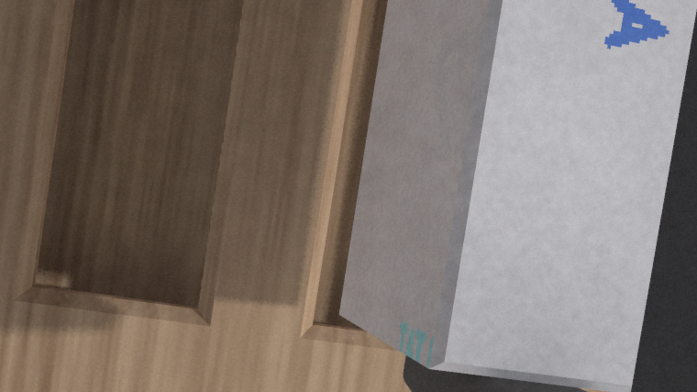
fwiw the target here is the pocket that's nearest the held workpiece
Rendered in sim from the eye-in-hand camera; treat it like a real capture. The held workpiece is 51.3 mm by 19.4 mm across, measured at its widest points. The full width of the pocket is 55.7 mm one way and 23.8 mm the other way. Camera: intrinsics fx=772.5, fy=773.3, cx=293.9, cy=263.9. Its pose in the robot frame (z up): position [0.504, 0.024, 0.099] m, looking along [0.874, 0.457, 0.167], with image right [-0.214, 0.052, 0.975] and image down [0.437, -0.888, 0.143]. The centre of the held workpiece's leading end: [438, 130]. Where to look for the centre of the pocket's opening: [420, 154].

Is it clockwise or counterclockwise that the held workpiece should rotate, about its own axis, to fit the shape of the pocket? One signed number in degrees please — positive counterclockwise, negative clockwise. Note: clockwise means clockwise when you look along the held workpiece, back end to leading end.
0

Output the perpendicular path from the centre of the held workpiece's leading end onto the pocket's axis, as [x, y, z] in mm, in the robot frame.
[0.8, -1.3, 2.6]

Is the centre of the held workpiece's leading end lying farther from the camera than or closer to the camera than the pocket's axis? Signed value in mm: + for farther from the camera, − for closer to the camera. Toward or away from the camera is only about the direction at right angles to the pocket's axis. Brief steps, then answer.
Leading end at [438, 130], pocket at [420, 154]
Gap along the axis ≈ 14.3 mm
Pushed straight in, it lands at [405, 140]
Its miss has a component of 11.0 px closer to the camera
Scale that way ≈ 6.44 px/mm
Offset = 11.0 / 6.44 = 1.7 mm
Answer: -1.7

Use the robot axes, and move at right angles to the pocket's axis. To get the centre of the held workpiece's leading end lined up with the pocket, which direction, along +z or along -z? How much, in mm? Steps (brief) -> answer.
Move down in the image ≈ 2.5 mm, along [0.46, -0.79, 0.40]
Move farther from the camera ≈ 1.7 mm, along [-0.20, 0.35, 0.91]
z: 2.5 × 0.4 + 1.7 × 0.91 = 2.5 mm
Answer: +z, 2.5 mm

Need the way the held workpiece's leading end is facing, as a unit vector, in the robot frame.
[0.87, 0.50, 0.00]

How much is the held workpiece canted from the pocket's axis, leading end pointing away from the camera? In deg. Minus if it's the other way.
0

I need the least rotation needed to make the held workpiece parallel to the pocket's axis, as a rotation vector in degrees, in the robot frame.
[0, 0, 0]

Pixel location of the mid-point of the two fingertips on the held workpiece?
[477, 119]

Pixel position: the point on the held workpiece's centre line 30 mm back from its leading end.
[549, 97]

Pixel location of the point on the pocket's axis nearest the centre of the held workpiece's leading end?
[455, 146]

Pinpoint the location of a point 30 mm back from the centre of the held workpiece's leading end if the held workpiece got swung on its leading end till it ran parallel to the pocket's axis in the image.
[549, 97]
